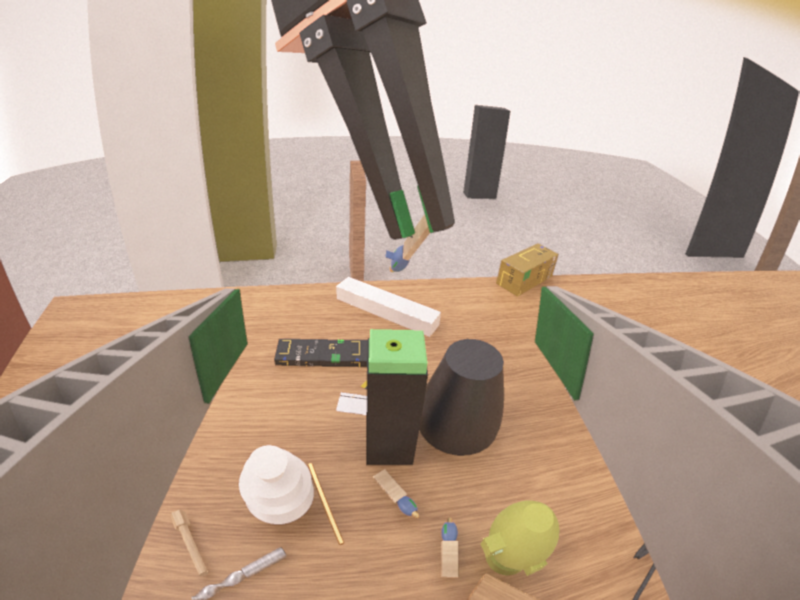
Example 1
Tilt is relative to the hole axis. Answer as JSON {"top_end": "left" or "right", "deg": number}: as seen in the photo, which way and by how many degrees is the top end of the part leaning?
{"top_end": "right", "deg": 21}

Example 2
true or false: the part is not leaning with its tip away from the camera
false

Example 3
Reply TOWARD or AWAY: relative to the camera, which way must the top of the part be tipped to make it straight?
AWAY

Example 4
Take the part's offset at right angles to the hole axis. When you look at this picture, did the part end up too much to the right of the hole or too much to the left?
left

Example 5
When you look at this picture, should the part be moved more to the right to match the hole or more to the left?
right
